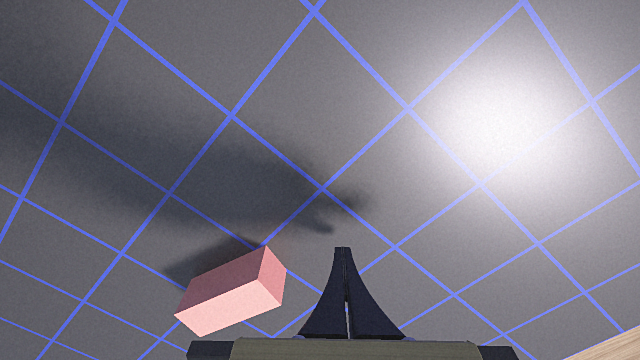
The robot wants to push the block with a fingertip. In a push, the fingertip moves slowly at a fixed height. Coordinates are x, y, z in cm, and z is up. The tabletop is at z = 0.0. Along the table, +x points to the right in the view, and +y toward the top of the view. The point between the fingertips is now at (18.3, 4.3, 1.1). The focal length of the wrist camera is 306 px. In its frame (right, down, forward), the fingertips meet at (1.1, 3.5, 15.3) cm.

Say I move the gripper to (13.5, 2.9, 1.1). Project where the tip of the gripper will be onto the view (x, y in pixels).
(248, 269)

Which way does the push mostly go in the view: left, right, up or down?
left

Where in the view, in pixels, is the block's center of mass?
(233, 291)

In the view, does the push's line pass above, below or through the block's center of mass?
Above it

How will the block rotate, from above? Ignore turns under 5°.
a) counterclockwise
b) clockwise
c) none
a

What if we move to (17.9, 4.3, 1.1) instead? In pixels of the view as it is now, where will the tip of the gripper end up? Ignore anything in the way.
(333, 249)

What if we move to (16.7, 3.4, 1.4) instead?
(308, 267)

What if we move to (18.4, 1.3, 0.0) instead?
(339, 277)

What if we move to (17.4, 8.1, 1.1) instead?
(323, 183)
